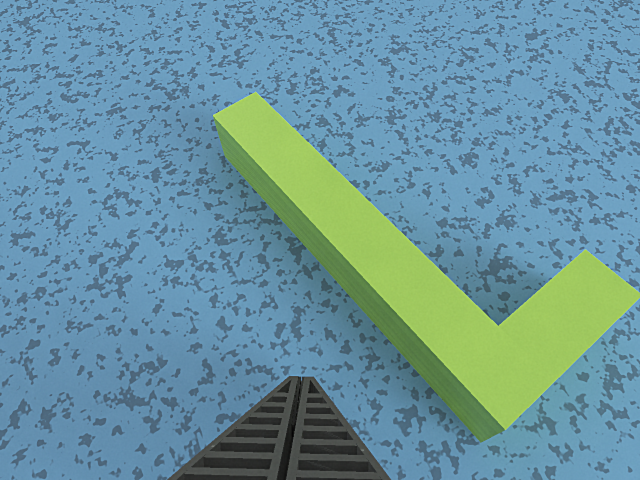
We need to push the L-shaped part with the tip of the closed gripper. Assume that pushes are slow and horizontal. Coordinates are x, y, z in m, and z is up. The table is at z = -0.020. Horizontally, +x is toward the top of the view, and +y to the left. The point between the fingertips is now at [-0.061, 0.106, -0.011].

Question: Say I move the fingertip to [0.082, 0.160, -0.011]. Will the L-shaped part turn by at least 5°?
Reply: No

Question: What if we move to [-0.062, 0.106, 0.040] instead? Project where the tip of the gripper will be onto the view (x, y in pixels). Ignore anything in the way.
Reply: [287, 339]

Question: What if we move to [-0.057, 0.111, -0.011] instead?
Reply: [285, 377]
